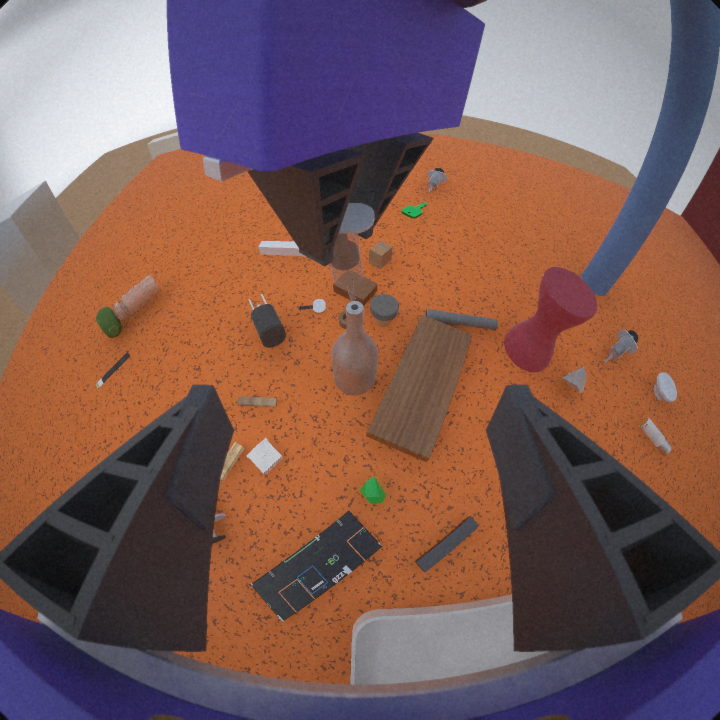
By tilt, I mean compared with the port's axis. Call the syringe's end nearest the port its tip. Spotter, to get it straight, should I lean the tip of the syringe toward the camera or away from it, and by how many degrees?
Toward the camera, 9°
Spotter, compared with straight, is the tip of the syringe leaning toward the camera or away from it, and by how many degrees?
Away from the camera, 9°
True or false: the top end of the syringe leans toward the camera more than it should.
True
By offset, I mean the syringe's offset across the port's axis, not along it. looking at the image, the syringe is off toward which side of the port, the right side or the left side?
the left side
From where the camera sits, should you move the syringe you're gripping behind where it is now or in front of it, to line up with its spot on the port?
In front
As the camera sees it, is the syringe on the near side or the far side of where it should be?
the far side
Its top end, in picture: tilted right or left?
left
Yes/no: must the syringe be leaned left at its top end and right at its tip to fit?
no
